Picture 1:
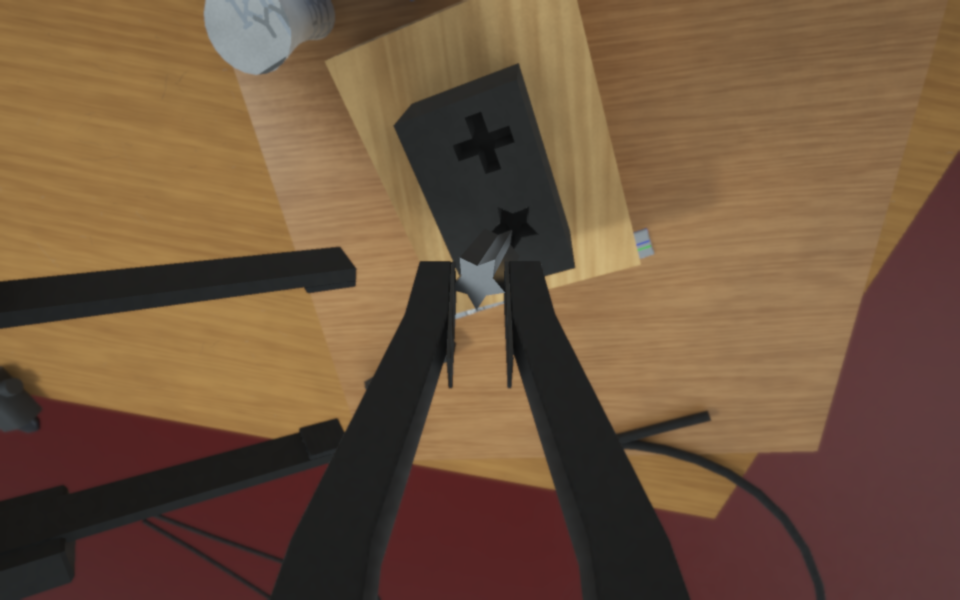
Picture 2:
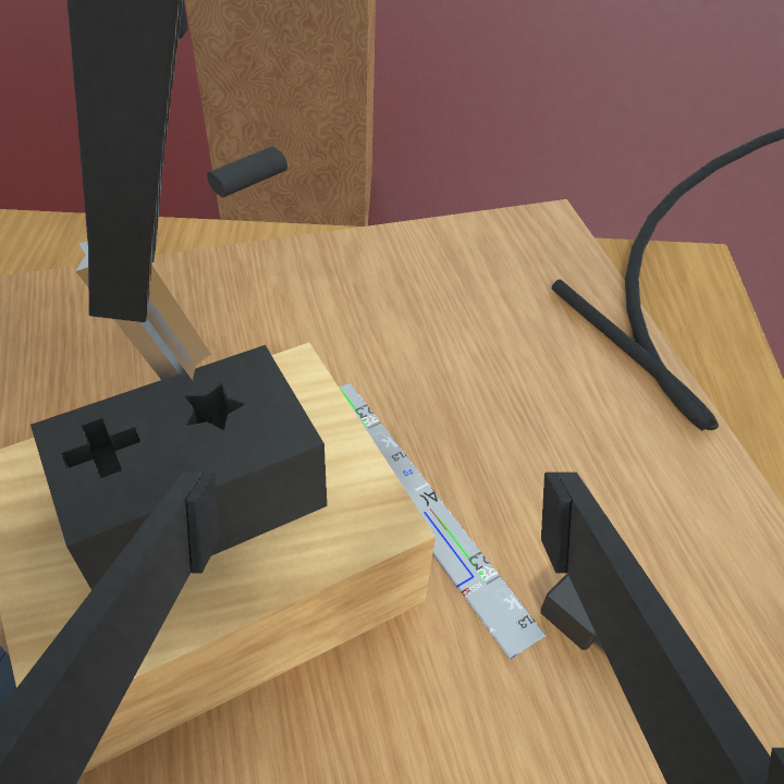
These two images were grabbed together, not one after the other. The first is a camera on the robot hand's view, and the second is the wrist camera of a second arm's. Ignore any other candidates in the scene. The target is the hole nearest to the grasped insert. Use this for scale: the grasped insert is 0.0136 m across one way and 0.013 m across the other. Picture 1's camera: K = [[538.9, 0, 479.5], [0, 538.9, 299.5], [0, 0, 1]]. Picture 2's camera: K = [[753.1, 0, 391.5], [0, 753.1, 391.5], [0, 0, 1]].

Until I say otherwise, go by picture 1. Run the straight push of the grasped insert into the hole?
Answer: Not yet. Tilt the grasped insert's rear end 5 degrees right and 14 degrees away from the camera, pivoting on its tip. Move the grasped insert 4 mm right and 3 mm away from the camera. Then guide it straight in.
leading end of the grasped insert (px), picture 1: [497, 247]
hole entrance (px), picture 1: [513, 227]
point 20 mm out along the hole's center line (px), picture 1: [511, 253]
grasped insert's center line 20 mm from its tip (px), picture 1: [488, 263]
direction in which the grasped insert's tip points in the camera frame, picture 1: [0.16, -0.30, 0.94]
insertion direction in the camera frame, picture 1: [0.08, -0.53, 0.84]
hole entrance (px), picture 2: [212, 407]
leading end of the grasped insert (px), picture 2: [183, 361]
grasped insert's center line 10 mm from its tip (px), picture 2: [166, 336]
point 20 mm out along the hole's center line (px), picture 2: [201, 357]
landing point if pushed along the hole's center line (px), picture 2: [198, 420]
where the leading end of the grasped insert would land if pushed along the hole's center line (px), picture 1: [501, 216]
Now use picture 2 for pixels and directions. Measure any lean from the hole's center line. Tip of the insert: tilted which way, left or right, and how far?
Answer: 15° to the right
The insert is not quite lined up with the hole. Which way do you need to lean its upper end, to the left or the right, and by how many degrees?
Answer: To the right, 15°
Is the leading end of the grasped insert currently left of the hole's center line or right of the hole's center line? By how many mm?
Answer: 4 mm left
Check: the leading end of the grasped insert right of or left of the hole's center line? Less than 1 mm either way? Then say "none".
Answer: left
